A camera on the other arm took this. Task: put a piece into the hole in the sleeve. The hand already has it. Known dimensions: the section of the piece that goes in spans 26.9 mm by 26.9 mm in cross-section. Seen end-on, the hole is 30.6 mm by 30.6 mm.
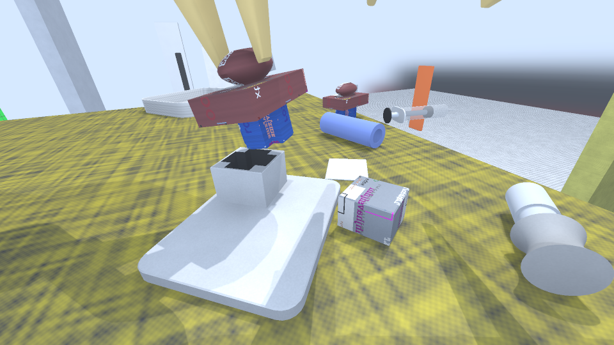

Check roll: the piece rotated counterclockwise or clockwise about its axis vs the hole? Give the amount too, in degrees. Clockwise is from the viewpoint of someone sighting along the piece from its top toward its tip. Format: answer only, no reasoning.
Clockwise, 6°
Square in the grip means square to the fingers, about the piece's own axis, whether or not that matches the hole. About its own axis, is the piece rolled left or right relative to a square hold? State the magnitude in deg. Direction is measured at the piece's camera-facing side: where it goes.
0°
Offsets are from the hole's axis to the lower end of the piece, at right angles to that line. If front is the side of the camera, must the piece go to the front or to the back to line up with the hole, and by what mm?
To the back, 6.2 mm.
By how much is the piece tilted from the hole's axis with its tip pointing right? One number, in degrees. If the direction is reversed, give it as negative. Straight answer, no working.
10
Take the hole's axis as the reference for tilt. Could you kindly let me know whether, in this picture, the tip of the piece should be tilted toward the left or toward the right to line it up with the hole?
The tip should be tilted toward the left.
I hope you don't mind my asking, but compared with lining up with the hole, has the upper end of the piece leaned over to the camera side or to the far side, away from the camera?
Far side
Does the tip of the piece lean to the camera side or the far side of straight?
It leans to the camera side, by 3°.
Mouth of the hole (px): [249, 158]
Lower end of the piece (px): [269, 140]
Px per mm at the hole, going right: 1.6
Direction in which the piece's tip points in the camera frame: [0.21, 0.87, 0.44]
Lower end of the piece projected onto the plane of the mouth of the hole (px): [271, 159]
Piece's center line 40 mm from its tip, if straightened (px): [261, 66]
